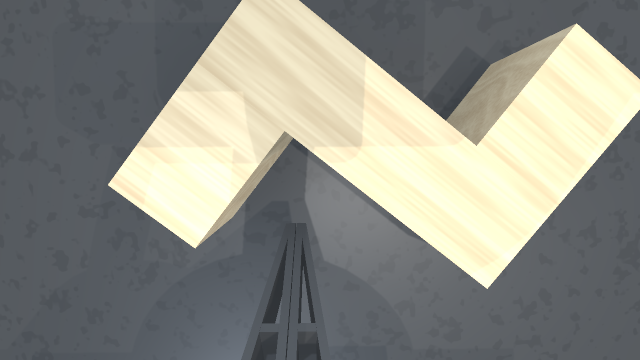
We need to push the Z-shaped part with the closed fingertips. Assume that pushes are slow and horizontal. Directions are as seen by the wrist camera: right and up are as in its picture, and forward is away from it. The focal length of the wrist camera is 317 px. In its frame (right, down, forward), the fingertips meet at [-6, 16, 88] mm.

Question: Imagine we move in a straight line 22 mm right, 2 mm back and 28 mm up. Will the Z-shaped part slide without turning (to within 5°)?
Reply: Yes.
